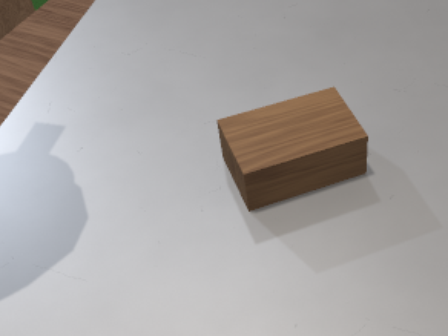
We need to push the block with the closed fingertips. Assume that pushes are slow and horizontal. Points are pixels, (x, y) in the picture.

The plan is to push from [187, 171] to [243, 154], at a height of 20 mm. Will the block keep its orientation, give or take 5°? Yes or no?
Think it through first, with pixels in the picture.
In the picture, it goes mostly right.
The center of mass is at [292, 147]. Projected to the push's height, it's at [292, 140].
The push's line passes through the center of mass.
Pushing right, through the center of mass, slides it with almost no turn.
Answer: Yes
